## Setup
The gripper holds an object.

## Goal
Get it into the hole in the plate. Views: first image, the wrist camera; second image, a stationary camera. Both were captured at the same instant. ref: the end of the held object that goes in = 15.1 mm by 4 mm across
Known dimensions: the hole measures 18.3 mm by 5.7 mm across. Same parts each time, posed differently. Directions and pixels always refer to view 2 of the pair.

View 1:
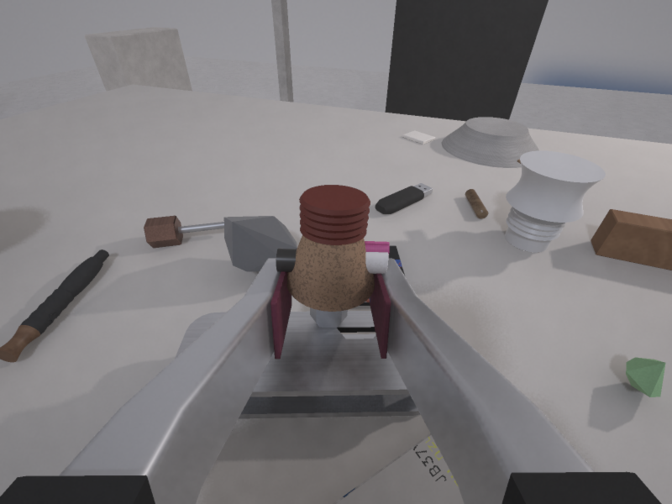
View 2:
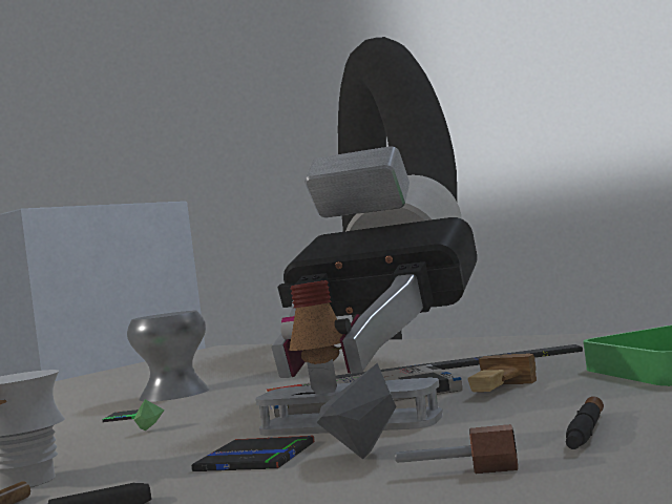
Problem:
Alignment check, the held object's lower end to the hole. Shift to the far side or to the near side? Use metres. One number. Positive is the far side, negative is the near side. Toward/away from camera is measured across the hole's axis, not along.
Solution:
0.008
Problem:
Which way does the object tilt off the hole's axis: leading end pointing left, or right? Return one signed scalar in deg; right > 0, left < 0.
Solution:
2
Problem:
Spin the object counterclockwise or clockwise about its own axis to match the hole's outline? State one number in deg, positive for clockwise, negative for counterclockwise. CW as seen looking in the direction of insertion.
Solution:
-1
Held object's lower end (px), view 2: (326, 392)
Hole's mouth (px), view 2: (308, 393)
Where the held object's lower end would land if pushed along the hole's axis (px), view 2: (326, 393)
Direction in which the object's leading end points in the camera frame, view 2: [0.16, 0.99, -0.01]
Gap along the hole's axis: 0.000 m

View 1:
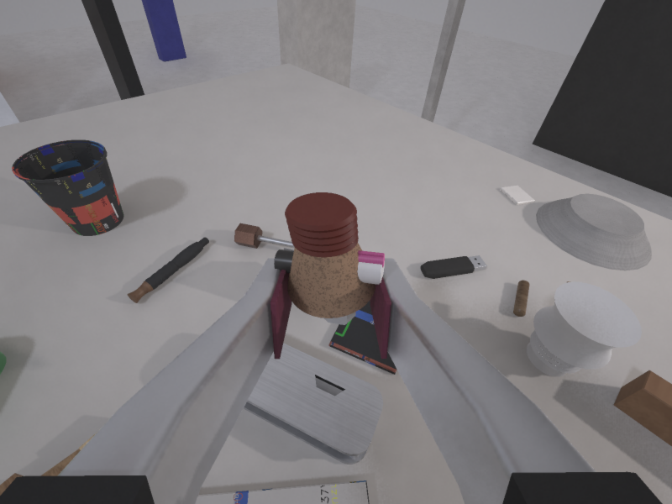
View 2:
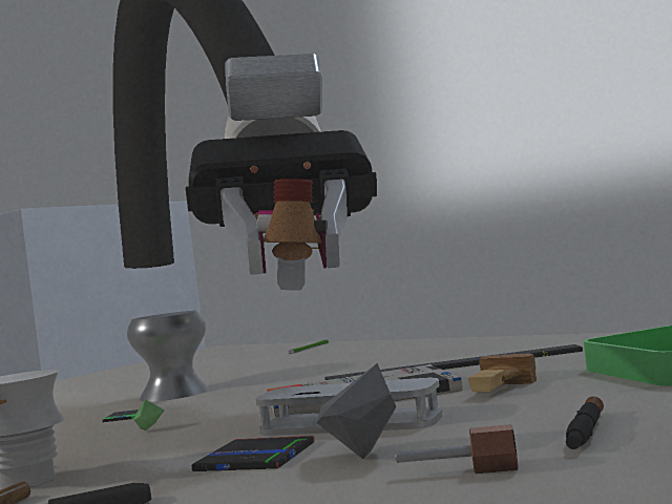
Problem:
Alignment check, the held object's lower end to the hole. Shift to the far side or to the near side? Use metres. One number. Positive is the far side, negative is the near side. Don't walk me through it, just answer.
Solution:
0.004
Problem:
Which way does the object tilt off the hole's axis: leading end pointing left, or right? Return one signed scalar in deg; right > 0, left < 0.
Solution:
-8
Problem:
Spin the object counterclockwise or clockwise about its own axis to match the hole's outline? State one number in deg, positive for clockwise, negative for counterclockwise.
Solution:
11
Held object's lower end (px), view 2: (291, 290)
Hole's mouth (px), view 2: (308, 393)
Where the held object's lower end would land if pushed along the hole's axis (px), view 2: (304, 394)
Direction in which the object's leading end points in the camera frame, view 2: [-0.01, 1.00, -0.02]
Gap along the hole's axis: 0.057 m

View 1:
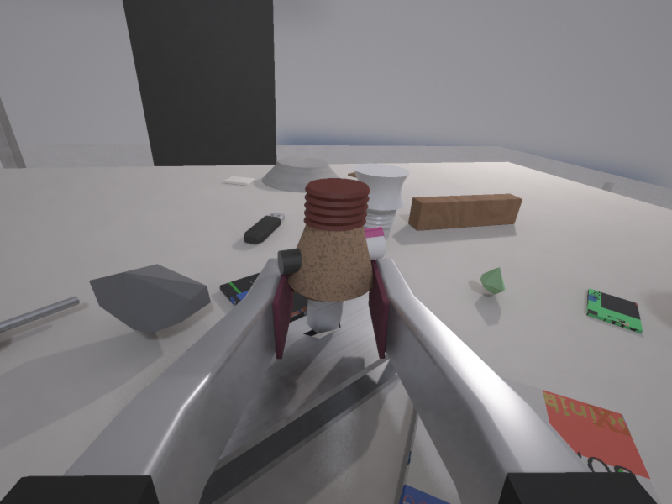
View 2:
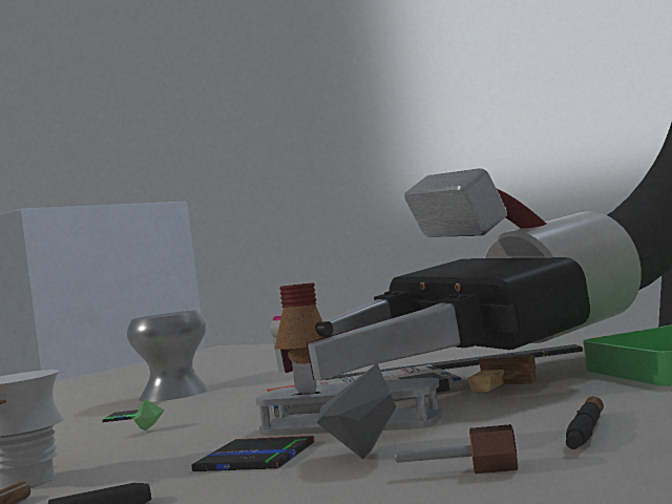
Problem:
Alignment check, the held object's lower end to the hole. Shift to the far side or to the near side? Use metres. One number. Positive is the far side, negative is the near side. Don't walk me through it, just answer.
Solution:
0.000
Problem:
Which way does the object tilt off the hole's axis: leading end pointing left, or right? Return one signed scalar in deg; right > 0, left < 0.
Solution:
-1
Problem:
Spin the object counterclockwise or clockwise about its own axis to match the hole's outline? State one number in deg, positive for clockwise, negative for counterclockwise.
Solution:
-16
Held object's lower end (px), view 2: (308, 392)
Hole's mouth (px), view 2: (308, 393)
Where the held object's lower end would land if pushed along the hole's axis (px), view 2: (308, 393)
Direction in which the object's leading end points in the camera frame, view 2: [0.11, 0.99, -0.03]
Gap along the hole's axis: 0.000 m

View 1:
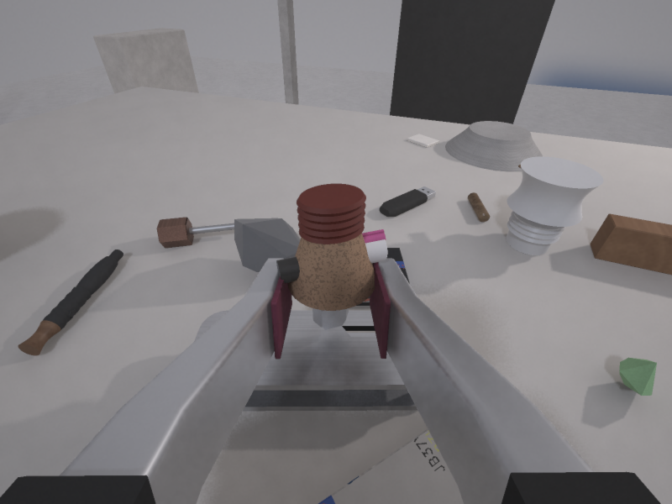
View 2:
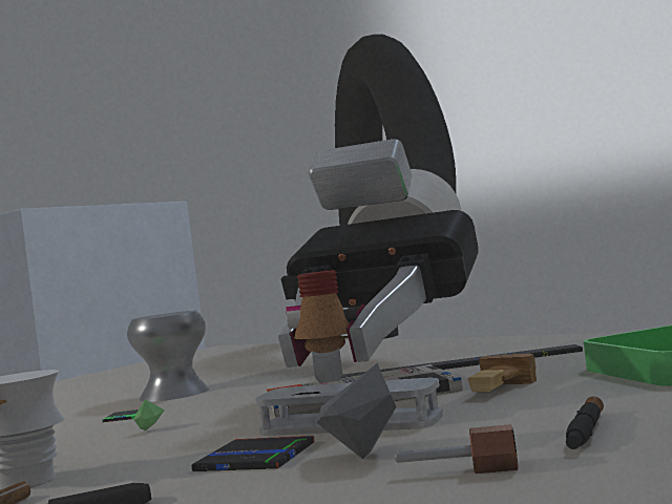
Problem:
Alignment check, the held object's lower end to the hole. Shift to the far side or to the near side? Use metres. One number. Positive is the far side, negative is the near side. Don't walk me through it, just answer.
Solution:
0.004
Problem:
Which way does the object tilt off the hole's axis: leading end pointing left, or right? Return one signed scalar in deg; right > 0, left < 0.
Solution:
0
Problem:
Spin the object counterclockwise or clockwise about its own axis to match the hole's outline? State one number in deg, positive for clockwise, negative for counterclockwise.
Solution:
18
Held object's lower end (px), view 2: (329, 381)
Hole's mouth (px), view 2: (308, 393)
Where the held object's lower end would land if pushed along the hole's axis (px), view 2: (330, 391)
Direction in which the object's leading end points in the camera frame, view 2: [0.12, 0.99, 0.02]
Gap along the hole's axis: 0.005 m
